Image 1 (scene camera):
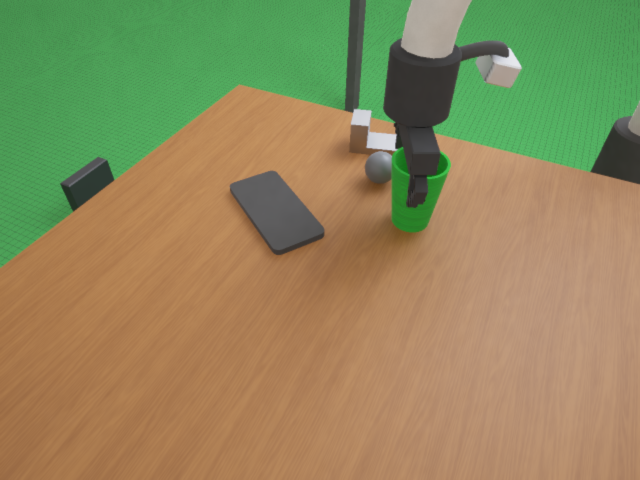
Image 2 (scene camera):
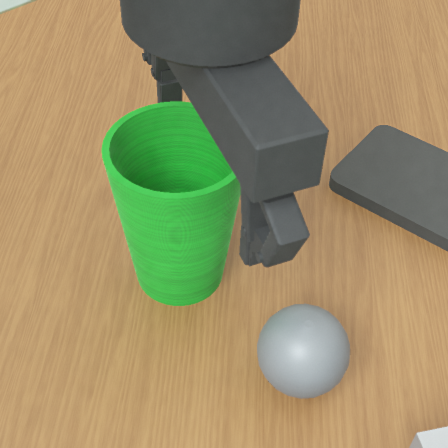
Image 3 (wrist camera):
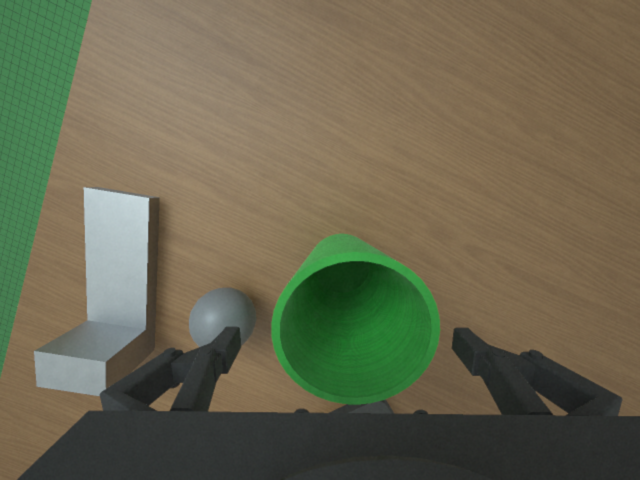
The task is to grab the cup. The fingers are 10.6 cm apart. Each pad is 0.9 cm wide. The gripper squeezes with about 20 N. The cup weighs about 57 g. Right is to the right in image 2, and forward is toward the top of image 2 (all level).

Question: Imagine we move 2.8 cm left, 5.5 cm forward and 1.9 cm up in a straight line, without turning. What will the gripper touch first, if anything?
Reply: The cup
